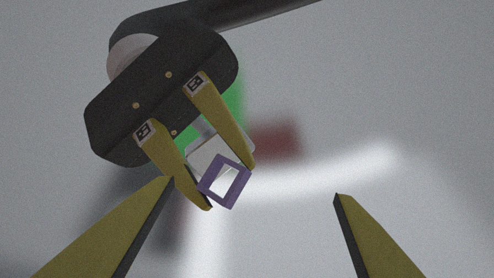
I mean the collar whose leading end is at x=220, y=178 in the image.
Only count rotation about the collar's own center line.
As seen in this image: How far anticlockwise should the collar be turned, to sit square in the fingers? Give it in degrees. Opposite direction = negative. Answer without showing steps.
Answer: -19

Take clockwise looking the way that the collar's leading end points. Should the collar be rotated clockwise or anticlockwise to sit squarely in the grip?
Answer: Anticlockwise

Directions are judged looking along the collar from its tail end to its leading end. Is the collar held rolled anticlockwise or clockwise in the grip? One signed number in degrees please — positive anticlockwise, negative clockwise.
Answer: -19
